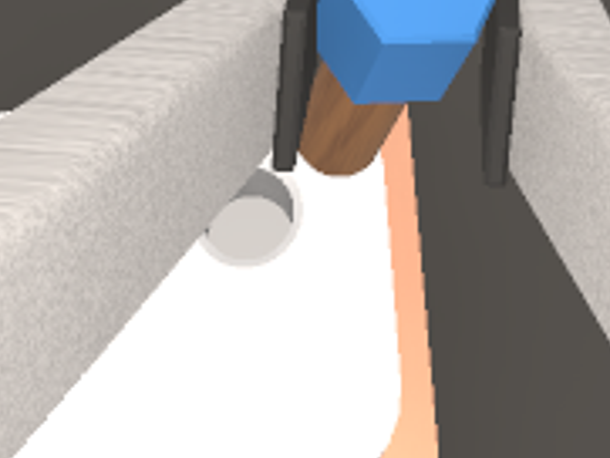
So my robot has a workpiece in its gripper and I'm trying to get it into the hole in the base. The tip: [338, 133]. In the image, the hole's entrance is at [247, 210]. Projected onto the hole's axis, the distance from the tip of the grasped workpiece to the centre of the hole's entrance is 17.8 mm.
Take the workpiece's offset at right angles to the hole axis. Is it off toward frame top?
Yes
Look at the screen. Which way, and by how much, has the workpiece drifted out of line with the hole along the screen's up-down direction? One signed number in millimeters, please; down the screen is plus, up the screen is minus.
-5.1 mm
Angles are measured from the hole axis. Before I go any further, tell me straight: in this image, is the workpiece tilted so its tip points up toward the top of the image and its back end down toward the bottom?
No
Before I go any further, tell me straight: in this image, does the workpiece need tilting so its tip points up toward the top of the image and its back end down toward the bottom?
Yes
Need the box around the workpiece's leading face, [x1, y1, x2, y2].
[295, 91, 381, 177]
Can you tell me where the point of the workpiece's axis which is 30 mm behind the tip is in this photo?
[386, 39]
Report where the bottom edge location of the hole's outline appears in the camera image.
[243, 258]
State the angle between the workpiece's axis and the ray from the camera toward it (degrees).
20°
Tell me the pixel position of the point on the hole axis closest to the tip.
[244, 175]
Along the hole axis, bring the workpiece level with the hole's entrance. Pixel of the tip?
[334, 171]
